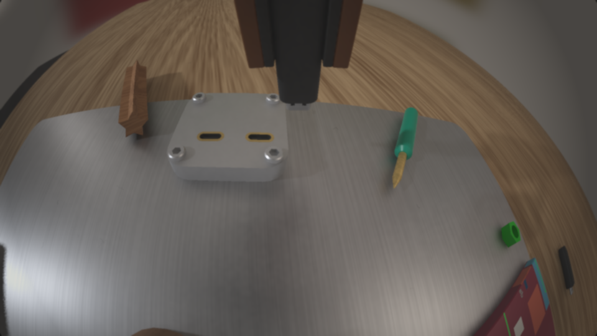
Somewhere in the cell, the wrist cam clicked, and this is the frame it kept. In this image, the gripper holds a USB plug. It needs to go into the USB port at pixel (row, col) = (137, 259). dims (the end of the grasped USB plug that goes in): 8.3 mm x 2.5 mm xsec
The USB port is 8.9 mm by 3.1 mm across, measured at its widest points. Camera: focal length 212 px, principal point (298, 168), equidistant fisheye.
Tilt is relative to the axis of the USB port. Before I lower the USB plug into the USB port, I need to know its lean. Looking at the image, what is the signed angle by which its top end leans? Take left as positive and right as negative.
8°
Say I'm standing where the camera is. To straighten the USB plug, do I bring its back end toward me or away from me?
Away
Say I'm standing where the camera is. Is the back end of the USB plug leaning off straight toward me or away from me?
Toward
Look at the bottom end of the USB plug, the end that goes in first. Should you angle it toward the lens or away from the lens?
toward
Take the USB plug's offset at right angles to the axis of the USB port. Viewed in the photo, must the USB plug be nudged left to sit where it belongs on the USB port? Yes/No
Yes
